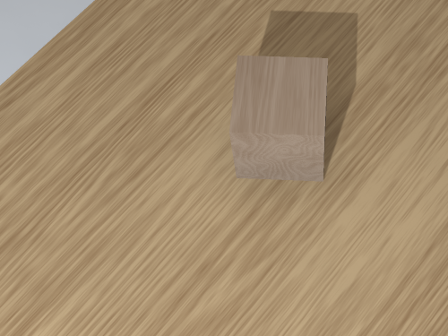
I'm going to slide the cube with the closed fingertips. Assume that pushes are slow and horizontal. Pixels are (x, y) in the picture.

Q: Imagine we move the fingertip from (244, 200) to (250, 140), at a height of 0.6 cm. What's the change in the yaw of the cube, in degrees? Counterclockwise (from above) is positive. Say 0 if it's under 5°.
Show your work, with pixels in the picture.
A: In the picture, it goes mostly up.
The center of mass is at (281, 119). Projected to the push's height, it's at (282, 138).
The push's line passes left of the center of mass.
Pushing up, left of the center of mass, turns it clockwise.
Answer: -34
